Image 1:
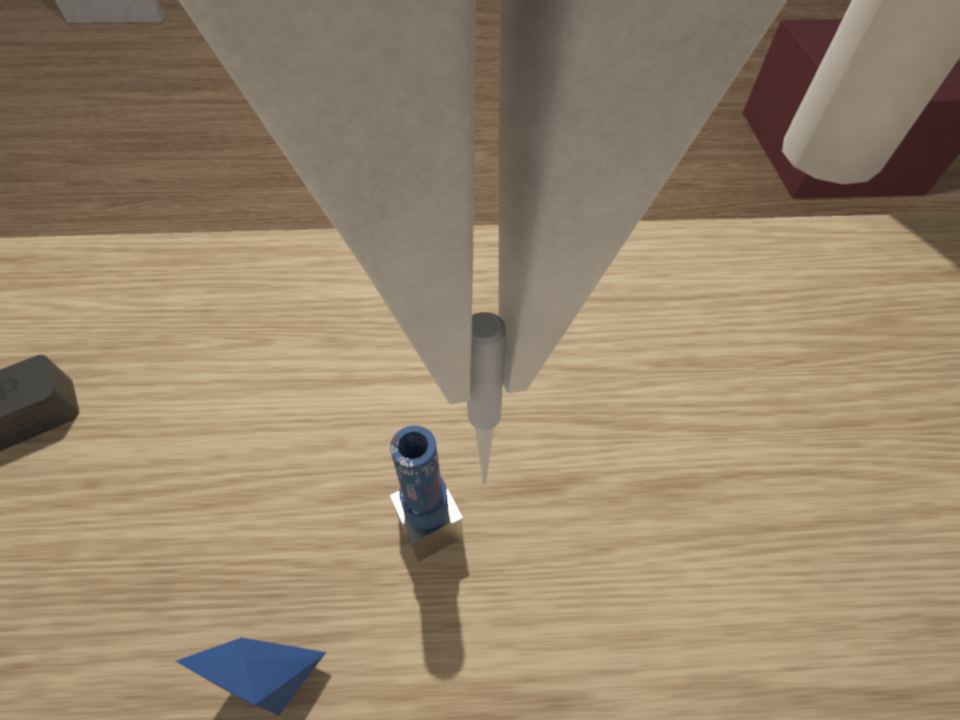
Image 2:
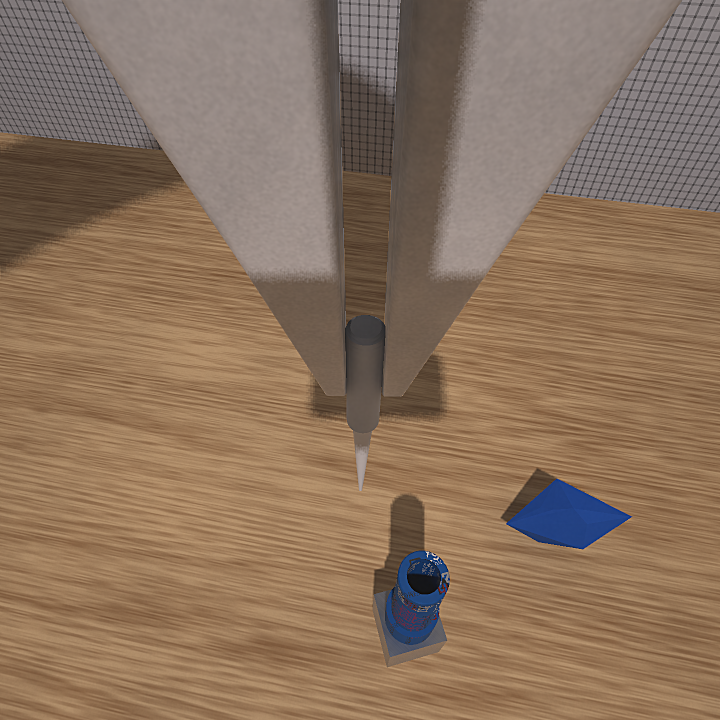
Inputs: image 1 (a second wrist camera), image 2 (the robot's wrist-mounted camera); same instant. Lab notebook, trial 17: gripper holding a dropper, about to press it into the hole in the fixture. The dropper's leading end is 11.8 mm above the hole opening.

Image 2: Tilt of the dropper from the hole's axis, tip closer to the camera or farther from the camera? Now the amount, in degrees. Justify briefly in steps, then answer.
If it were straight, the dropper would be seen about 23° from end-on
It's seen about 24° from end-on
Its top leans 24 - 23 = 1° farther from the camera, so its tip points closer to the camera
Answer: 1° closer

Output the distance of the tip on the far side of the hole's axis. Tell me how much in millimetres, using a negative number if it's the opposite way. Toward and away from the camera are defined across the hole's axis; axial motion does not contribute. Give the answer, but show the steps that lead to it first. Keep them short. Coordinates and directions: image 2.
Image 2: tip at (360, 489), hole at (423, 576)
Image 1: tip at (484, 482), hole at (413, 445)
Let g be the gap along the axis, d the offset away from image 2's camera, and s the offset to the right in image 2
s ≈ -24.4 mm
In image 2 it looks 17.0 mm out along the axis: 0.28 g + 0.93 d + 0.23 s = 17.0
In image 1 it looks -16.9 mm out along the axis: 0.46 g - 0.87 d + 0.17 s = -16.9
Solving: g = 11.6 mm, d = 20.8 mm
Answer: +20.8

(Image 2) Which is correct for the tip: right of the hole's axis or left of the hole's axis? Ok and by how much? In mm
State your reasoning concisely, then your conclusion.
Tip at (360, 489), hole at (423, 576)
Gap along the axis ≈ 11.8 mm
Pushed straight in, it lands at (360, 503)
Its miss has a component of 72.7 px left
Scale that way ≈ 2.98 px/mm
Offset = 72.7 / 2.98 = 24.4 mm
Answer: 24.4 mm left
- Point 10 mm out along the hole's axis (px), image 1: (410, 432)
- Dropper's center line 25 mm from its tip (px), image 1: (484, 448)
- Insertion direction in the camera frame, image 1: [0.00, 0.58, 0.81]
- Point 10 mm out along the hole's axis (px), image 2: (427, 567)
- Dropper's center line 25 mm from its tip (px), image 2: (361, 454)
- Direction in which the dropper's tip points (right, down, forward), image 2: [-0.01, 0.61, 0.79]
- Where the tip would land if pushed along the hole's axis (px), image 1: (484, 496)

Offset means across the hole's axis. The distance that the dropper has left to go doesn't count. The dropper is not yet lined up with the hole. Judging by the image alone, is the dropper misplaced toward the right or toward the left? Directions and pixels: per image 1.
Toward the right
